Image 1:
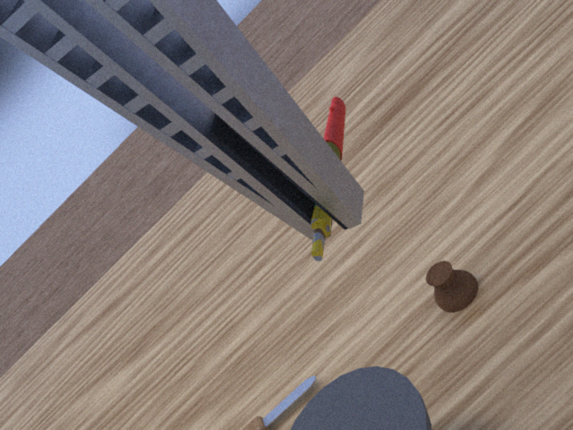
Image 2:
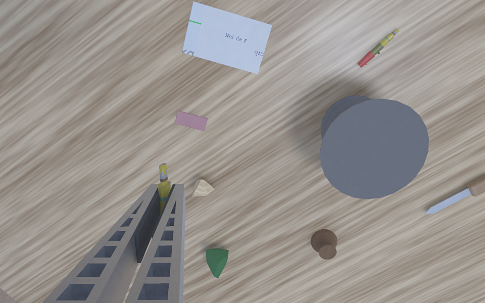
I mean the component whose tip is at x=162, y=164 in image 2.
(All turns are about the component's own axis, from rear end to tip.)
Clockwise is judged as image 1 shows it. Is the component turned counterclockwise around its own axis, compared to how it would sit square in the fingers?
no
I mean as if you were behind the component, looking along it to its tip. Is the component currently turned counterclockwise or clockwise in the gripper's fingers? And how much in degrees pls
counterclockwise, 19 deg
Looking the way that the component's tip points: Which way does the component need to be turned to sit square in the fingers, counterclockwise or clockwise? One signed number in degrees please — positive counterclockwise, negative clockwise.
-19
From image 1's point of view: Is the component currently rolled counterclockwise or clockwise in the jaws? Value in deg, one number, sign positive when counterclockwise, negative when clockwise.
-19
